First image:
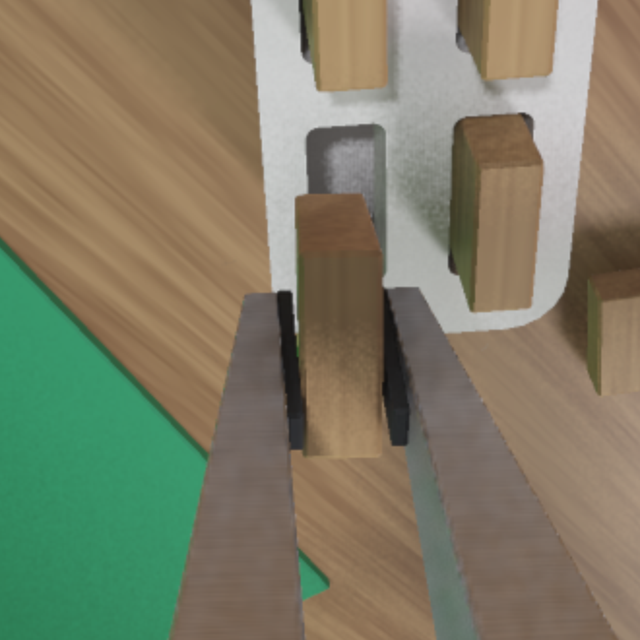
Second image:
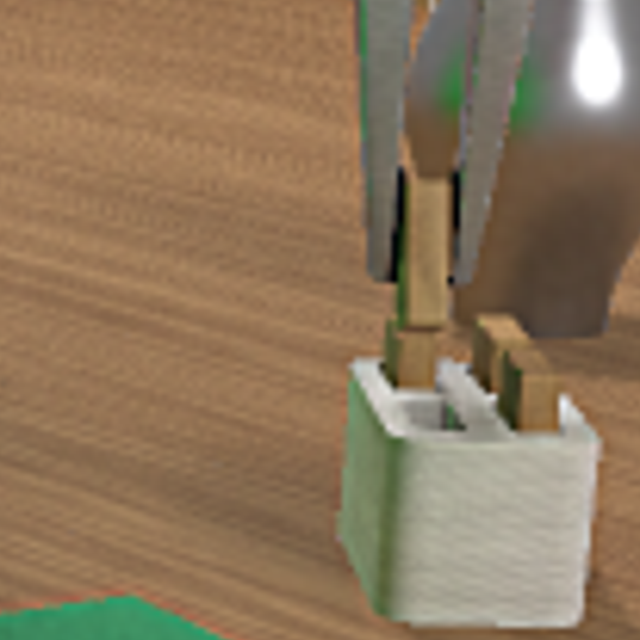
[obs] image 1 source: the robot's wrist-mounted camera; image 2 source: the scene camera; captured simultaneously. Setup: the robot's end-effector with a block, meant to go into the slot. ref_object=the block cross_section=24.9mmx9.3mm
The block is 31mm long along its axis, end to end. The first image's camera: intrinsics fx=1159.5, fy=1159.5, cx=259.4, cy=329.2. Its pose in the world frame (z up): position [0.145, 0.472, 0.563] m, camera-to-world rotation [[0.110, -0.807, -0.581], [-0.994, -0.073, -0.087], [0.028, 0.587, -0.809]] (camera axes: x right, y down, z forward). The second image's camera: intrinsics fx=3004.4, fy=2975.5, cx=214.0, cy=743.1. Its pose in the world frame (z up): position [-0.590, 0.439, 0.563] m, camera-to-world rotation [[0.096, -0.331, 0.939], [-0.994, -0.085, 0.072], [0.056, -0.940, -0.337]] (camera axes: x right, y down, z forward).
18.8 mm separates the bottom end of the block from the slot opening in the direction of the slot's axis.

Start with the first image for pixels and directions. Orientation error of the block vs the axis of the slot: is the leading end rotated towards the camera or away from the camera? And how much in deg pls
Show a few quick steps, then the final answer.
If it were straight, the block would be seen about 34° from end-on
It's seen about 16° from end-on
Its tail end leans 34 - 16 = 18° towards the camera, so its leading end points away from the camera
So: away, 18°
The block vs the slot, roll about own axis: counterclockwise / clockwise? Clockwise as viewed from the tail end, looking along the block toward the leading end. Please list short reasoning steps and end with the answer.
Across its leading end, its midline runs from [300, 282] to [359, 281]
Matched to the slot, that would run from [300, 283] to [359, 279]
So it's rolled about 2° clockwise
So: clockwise
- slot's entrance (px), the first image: [347, 208]
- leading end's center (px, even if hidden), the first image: [330, 281]
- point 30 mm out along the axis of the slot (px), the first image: [368, 324]
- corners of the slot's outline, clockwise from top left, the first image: [304, 128], [386, 122], [386, 280], [312, 286]
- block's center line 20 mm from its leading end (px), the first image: [336, 327]
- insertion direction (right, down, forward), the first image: [-0.03, -0.59, 0.81]
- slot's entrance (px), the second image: [431, 414]
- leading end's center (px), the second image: [420, 331]
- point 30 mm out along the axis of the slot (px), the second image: [442, 280]
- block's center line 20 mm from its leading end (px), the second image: [421, 239]
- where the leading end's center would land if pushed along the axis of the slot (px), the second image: [413, 414]
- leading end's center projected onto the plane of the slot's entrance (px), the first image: [320, 212]
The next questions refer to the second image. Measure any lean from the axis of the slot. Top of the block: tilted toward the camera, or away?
Away
